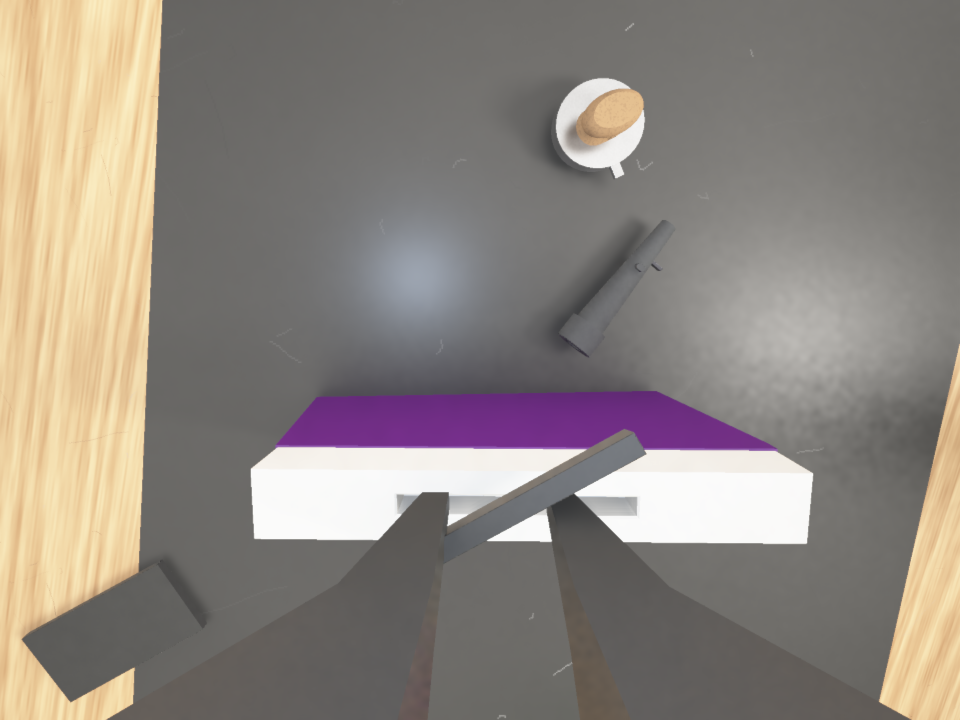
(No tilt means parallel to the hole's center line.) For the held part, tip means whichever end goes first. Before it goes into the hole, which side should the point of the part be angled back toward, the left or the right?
It should be angled back toward the left.
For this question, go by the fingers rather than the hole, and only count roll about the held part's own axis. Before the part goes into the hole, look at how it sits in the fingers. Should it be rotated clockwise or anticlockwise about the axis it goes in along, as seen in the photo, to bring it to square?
It should be rotated clockwise.
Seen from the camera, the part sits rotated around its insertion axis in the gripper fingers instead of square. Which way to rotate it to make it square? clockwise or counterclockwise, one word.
clockwise
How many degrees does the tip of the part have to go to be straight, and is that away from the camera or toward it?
15°, toward the camera
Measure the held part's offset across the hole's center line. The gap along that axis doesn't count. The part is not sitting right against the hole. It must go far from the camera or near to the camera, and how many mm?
Far from the camera, by 5 mm.
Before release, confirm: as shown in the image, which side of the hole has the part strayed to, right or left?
Right
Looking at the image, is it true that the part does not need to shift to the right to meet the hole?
Yes
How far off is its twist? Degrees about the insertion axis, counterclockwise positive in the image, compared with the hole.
+31
